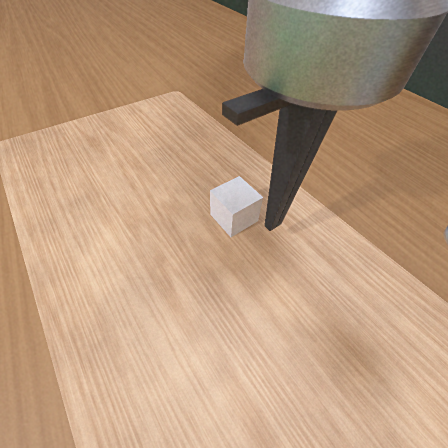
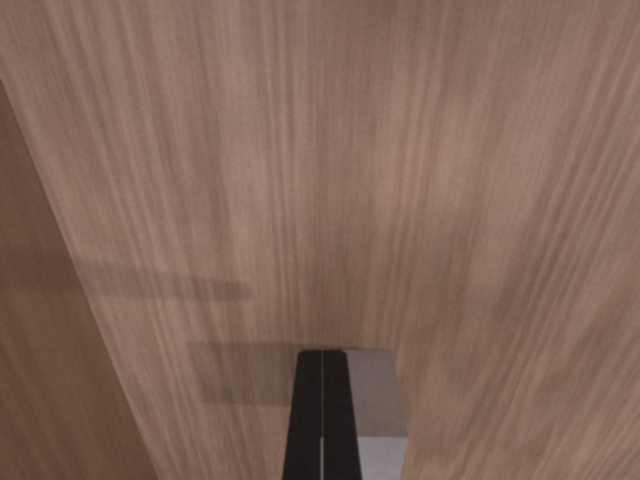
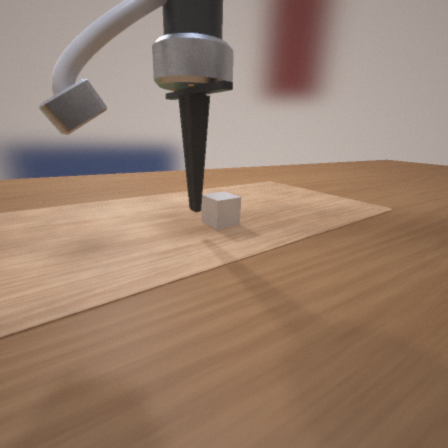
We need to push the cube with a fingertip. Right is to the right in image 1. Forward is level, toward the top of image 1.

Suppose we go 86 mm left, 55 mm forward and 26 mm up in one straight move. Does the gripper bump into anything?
Yes
